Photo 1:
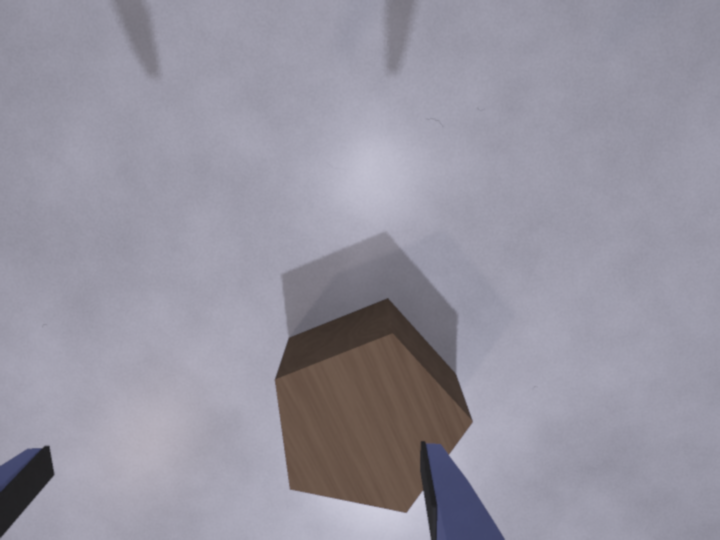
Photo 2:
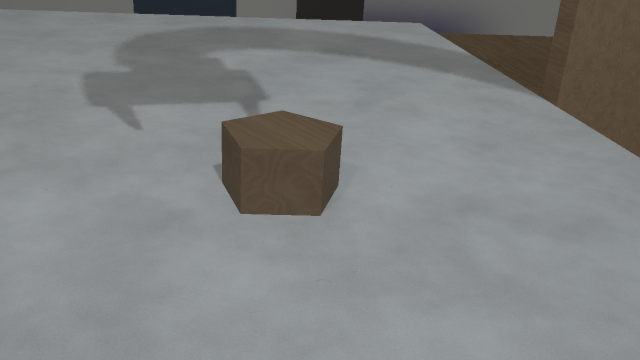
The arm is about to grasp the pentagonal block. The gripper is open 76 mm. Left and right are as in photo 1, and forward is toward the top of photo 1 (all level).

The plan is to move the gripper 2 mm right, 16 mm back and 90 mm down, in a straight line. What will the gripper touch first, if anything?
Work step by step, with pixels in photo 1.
Path of the gripper's tip: (235, 457) to (296, 354)
Height above the table: 114 mm to 24 mm
After 78 mm, a finger hits the pentagonal block at (405, 353).
Answer: The pentagonal block

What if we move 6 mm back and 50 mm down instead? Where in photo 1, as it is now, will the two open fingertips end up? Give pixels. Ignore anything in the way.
(143, 380) and (403, 377)

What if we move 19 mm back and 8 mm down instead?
(82, 512) and (414, 509)
